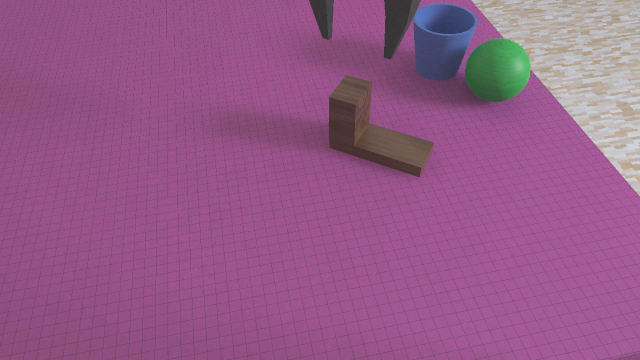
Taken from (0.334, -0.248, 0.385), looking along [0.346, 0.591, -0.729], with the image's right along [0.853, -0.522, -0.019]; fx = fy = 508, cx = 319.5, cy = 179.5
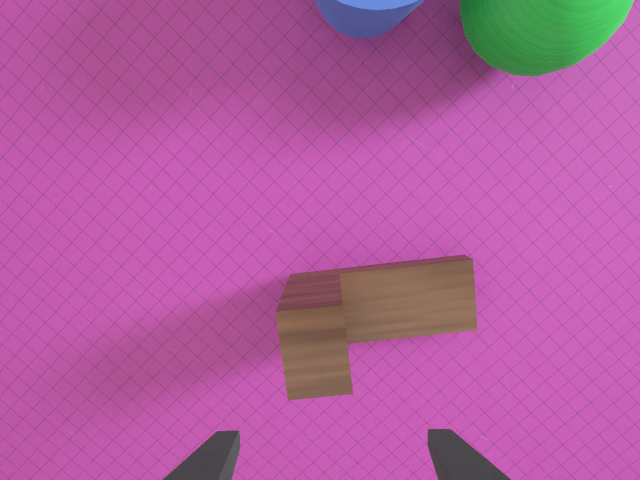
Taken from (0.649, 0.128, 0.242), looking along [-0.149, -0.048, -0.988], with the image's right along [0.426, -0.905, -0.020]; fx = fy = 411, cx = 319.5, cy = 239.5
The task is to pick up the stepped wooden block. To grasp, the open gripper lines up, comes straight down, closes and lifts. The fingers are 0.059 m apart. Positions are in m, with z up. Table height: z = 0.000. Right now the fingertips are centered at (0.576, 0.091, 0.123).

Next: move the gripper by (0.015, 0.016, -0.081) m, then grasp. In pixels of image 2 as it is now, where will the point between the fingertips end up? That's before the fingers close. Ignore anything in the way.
(314, 298)

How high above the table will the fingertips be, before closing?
0.042 m

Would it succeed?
Yes
